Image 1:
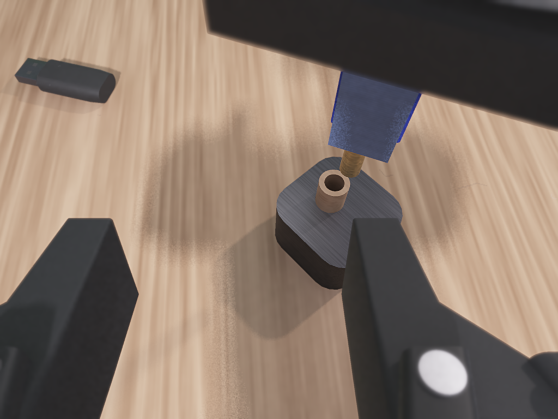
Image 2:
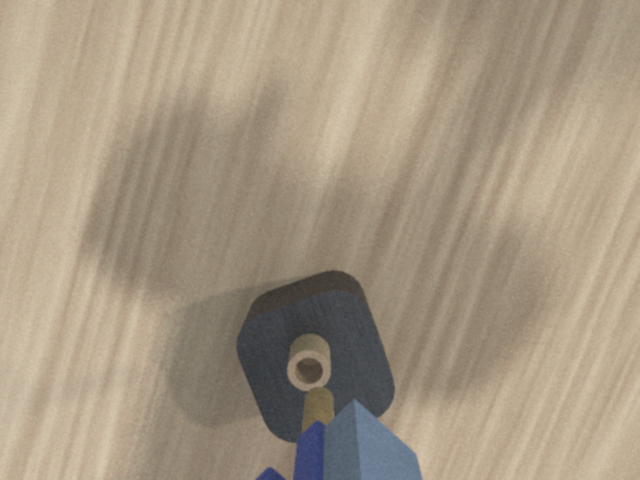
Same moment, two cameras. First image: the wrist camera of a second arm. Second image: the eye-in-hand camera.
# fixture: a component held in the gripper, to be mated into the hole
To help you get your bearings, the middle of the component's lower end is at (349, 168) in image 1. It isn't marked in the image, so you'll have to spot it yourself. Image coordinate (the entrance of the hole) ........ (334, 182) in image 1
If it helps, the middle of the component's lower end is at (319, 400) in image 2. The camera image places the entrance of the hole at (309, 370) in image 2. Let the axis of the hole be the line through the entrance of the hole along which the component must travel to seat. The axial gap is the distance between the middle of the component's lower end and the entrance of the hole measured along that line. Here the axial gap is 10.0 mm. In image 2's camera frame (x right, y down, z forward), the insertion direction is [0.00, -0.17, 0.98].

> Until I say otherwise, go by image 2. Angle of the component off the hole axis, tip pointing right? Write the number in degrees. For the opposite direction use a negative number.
1

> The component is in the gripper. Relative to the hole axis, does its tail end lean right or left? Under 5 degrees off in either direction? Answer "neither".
neither

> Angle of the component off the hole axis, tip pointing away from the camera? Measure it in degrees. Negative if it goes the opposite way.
-1

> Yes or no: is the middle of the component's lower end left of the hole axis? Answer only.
No

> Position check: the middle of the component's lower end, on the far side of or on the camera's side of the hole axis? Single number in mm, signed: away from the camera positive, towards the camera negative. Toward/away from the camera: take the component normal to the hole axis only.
2

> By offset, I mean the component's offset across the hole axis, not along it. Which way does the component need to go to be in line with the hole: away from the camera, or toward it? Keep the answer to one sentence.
It needs to go toward the camera.

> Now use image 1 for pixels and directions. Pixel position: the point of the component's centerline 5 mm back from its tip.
(352, 159)

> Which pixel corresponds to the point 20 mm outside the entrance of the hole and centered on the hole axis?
(344, 145)

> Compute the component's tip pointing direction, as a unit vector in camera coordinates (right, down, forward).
[-0.02, 0.46, 0.89]

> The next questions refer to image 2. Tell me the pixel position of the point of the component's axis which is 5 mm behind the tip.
(318, 411)

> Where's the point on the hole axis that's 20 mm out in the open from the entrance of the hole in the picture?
(306, 411)

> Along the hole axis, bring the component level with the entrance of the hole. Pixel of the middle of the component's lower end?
(319, 380)

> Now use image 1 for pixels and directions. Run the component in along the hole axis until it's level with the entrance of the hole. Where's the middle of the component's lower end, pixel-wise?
(344, 186)
